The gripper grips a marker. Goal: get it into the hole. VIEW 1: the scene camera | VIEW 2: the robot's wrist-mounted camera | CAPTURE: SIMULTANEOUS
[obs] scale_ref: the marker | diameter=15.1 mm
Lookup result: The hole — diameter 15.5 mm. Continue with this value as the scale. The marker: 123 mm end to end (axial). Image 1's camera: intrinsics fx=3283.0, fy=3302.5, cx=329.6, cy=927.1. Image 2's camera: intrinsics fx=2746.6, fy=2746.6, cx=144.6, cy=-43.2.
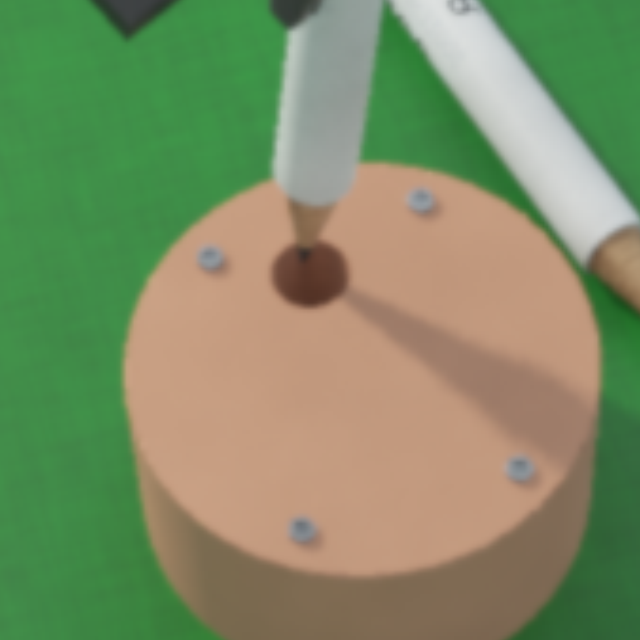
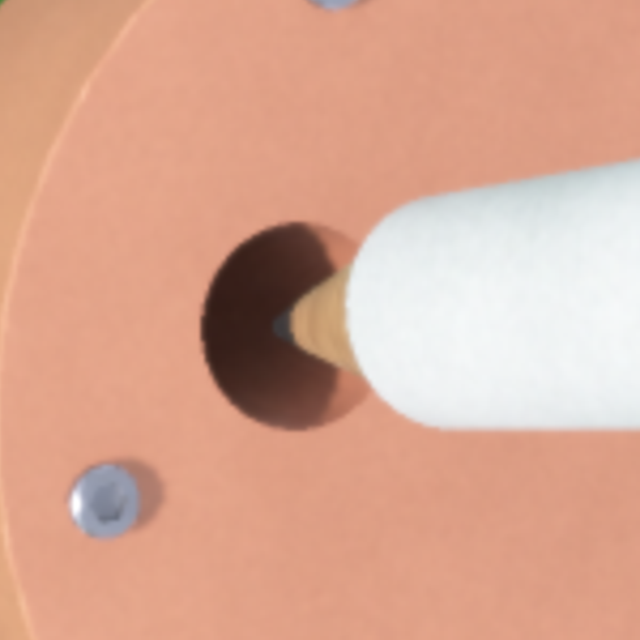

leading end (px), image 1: [303, 259]
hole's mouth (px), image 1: [310, 273]
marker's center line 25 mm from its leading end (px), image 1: [314, 178]
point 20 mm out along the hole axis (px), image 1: [306, 213]
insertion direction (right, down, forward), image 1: [0.03, 0.38, 0.93]
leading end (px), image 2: [281, 326]
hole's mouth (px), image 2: [298, 326]
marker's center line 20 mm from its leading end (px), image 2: [403, 315]
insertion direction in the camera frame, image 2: [-0.32, 0.05, 0.95]
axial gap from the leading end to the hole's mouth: 2.2 mm
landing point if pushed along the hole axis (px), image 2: [270, 324]
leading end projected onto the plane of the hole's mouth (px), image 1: [303, 265]

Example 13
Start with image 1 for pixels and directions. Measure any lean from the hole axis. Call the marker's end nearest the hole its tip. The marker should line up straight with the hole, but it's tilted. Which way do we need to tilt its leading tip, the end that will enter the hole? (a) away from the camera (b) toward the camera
a

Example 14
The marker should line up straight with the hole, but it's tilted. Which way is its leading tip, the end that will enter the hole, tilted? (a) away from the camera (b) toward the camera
b

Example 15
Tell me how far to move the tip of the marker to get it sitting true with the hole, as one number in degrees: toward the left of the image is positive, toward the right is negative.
-7°

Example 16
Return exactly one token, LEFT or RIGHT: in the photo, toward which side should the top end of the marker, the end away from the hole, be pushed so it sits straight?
LEFT

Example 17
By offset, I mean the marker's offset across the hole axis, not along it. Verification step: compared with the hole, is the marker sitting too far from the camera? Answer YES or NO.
YES

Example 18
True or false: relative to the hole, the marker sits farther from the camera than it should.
True
